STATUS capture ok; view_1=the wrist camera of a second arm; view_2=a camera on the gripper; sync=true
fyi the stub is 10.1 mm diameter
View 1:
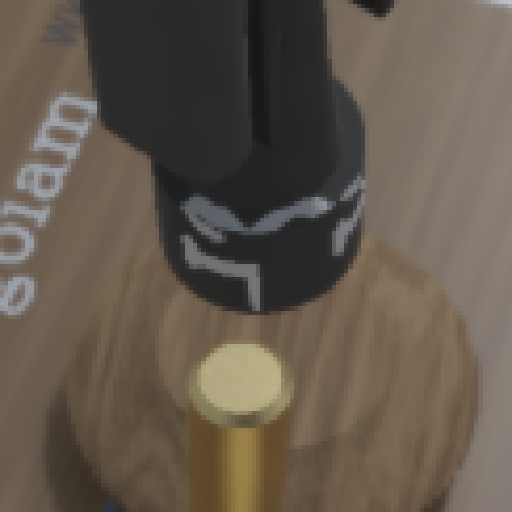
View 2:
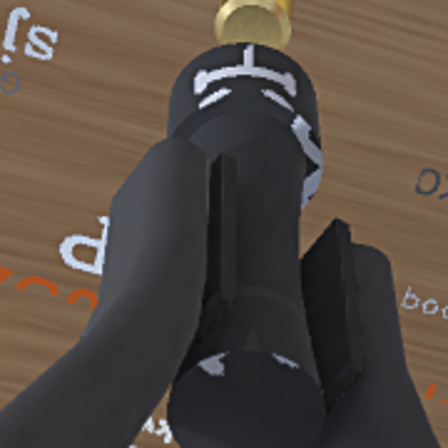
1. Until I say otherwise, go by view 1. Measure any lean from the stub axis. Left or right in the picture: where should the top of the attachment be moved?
Right
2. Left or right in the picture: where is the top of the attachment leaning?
Left
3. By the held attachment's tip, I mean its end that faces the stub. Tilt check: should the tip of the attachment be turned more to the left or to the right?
left
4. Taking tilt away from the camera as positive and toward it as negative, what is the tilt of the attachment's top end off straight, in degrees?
-5°
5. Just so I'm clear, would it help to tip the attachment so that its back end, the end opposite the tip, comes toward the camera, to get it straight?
No
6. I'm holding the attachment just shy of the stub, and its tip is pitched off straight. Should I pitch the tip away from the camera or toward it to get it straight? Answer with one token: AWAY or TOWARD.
TOWARD
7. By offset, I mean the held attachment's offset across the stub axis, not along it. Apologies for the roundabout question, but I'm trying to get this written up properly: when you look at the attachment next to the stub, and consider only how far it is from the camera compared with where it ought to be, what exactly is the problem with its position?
It's too close to the camera
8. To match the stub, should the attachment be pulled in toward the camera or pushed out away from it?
Pushed out
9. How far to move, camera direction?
0.7 mm away from the camera.
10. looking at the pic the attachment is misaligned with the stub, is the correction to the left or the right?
to the left
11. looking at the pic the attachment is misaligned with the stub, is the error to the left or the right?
to the right
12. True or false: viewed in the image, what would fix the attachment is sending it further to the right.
False
